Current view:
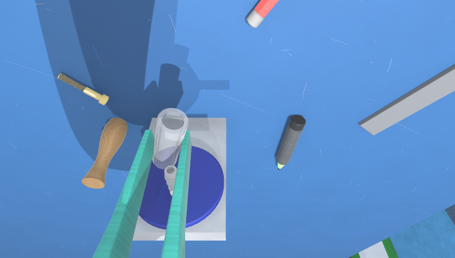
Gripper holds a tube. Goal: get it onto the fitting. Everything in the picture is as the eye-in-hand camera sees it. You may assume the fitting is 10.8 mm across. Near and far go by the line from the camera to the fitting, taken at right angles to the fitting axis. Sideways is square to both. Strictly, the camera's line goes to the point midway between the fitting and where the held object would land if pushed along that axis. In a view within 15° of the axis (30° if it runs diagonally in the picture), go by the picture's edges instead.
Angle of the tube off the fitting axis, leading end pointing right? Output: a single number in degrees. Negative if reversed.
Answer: -13

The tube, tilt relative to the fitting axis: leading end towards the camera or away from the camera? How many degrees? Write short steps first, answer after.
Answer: Leading end at [164, 158]
30 mm back along its center line: [170, 134]
If it were straight, that would be at [154, 126]
The difference has a component of 9.8 px towards the camera
At about 1.29 px/mm, that's 9.8 / 1.29 = 7.6 mm
Its tail end leans asin(7.6 / 30) = 15° that way, so its leading end points away from the camera
Answer: 15° away
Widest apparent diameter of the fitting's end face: 13 px
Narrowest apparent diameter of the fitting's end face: 10 px
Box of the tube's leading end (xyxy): [152, 147, 176, 169]
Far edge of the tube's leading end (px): [162, 147]
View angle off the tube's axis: 26°
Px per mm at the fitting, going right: 1.5
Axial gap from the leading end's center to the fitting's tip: 13.6 mm
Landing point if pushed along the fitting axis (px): [168, 169]
